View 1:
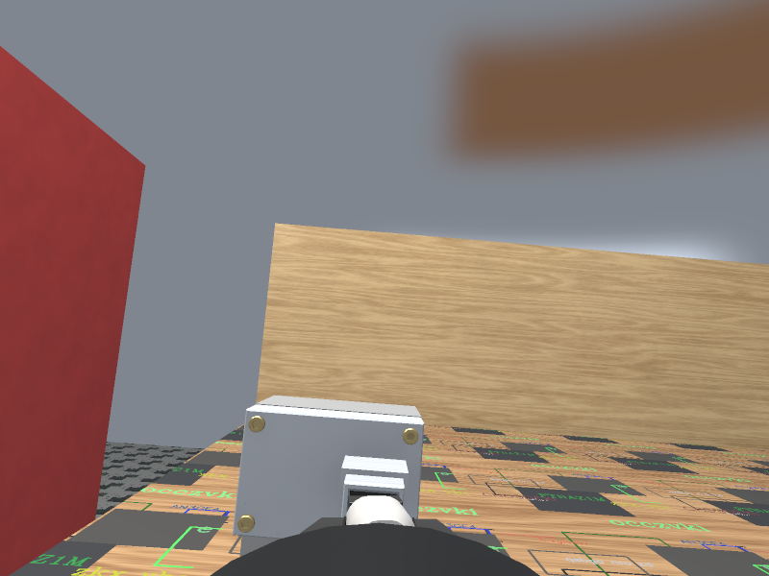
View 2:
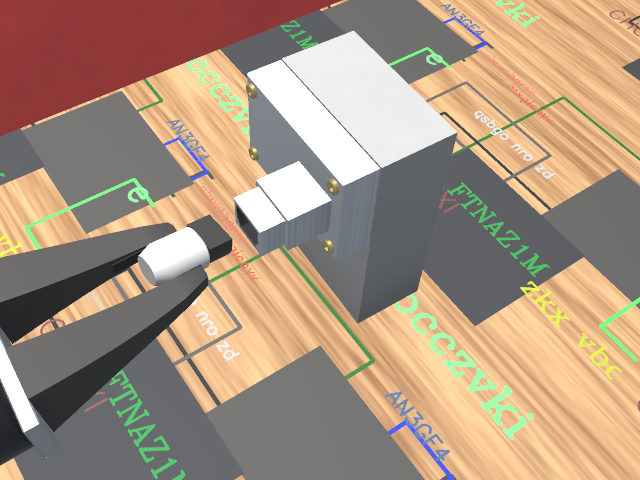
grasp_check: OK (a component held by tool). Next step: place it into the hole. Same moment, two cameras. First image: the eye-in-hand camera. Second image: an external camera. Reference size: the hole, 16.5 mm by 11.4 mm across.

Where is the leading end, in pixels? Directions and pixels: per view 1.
(372, 513)
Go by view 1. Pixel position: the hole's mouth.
(372, 509)
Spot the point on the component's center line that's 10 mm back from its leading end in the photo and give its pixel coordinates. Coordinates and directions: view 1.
(375, 521)
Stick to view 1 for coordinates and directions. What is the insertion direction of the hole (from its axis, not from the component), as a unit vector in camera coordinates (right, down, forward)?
[0.00, 0.12, 0.99]
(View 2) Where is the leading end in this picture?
(221, 236)
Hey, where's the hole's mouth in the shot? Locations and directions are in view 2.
(247, 227)
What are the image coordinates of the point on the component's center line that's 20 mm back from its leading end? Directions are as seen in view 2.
(178, 256)
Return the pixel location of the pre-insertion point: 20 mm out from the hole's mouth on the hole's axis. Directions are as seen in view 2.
(203, 247)
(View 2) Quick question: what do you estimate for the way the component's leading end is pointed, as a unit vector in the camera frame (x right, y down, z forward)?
[0.77, -0.40, 0.49]
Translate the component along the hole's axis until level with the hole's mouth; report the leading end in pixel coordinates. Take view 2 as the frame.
(247, 223)
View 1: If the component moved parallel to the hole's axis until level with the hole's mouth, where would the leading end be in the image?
(373, 501)
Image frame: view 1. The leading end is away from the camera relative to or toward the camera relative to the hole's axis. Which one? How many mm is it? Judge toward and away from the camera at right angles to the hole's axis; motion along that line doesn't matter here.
Toward, 2.5 mm
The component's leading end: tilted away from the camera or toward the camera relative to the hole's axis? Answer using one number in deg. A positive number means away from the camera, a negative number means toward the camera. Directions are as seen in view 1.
6.9
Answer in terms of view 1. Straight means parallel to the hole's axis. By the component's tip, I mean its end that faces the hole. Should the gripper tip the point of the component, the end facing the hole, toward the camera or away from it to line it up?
Toward the camera
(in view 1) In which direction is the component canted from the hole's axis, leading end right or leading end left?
Left
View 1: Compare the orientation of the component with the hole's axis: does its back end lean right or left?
Right
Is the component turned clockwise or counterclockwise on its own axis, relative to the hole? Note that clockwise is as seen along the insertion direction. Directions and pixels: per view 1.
Counterclockwise
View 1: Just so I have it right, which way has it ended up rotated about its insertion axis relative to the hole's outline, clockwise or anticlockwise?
Anticlockwise
